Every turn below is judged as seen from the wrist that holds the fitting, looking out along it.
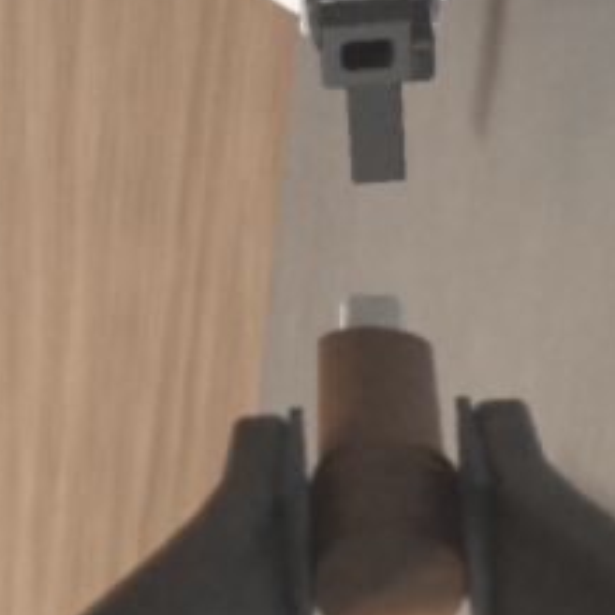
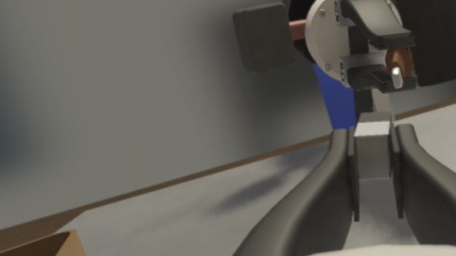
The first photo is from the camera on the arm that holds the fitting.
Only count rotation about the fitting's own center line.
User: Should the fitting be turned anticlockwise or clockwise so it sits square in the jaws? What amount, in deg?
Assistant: Anticlockwise, 8.6°
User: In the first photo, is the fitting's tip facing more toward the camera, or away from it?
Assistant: Away
